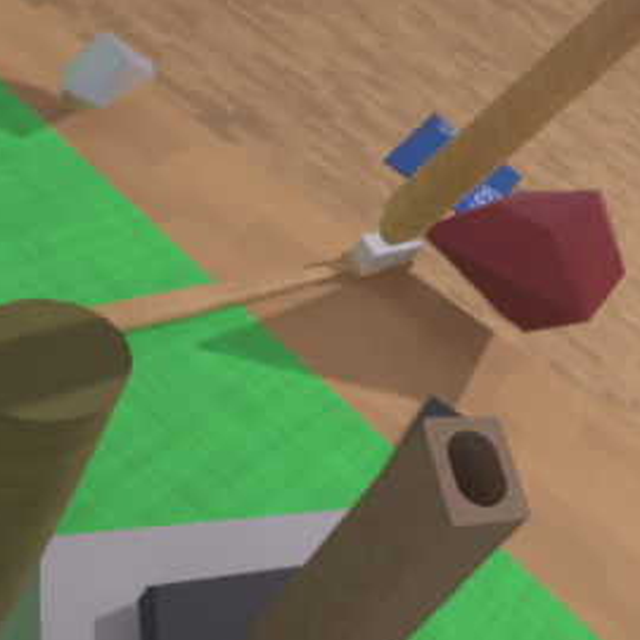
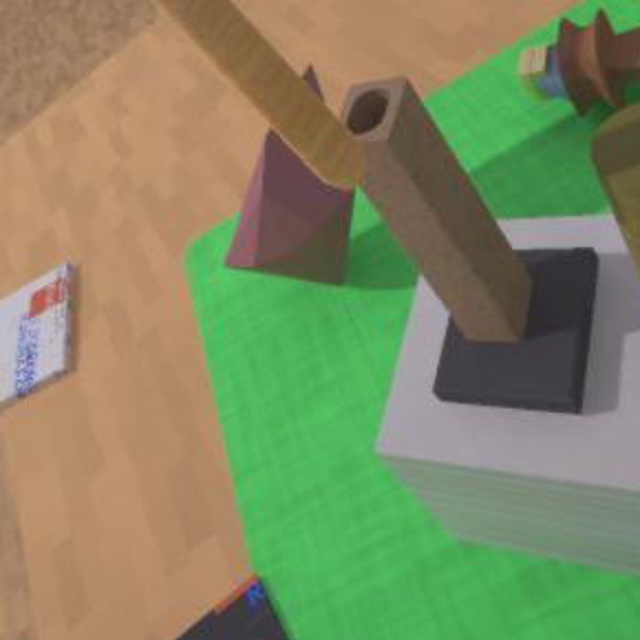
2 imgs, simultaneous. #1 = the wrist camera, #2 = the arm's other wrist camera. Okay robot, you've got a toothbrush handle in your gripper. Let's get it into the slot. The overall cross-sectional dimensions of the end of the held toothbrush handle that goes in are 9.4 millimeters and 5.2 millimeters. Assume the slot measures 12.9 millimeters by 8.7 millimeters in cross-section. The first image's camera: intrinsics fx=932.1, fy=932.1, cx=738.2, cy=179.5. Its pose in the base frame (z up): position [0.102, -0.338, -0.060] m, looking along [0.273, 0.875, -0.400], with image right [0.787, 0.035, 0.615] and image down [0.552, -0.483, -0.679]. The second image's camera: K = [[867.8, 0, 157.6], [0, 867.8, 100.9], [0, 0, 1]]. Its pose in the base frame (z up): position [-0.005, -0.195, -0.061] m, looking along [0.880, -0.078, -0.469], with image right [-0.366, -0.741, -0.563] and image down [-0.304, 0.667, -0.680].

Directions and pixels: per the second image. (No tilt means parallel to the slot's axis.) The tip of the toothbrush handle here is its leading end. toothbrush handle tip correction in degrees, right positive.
-7
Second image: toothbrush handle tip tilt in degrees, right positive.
7
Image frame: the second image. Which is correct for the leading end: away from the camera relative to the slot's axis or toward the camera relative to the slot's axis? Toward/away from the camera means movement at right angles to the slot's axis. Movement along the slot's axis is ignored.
Toward
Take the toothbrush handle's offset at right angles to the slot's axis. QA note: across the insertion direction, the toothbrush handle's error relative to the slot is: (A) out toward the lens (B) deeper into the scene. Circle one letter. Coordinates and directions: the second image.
A
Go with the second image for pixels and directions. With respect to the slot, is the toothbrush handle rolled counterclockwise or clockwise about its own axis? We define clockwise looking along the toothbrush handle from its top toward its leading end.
Clockwise
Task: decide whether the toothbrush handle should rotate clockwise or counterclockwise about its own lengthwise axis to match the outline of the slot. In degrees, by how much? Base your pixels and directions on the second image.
Counterclockwise, 11°
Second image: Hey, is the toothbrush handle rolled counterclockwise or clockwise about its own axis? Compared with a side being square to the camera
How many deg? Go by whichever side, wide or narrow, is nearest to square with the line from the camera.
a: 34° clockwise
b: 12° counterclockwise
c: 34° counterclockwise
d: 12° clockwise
c
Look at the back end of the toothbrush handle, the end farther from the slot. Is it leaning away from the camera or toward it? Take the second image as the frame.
Away
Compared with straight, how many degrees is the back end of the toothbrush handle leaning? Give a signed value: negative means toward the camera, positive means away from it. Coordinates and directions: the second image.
+9°
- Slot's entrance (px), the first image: (477, 467)
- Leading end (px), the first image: (387, 231)
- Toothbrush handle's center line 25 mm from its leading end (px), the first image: (501, 129)
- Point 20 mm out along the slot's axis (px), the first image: (548, 388)
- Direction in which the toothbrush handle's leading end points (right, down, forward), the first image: [-0.75, 0.60, 0.28]
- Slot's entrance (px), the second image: (367, 110)
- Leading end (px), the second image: (355, 177)
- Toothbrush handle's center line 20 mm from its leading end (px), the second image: (278, 93)
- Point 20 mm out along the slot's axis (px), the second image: (321, 40)
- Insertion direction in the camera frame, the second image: [0.56, 0.68, 0.47]
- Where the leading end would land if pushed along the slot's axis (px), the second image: (396, 233)
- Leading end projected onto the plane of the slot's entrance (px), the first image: (342, 294)
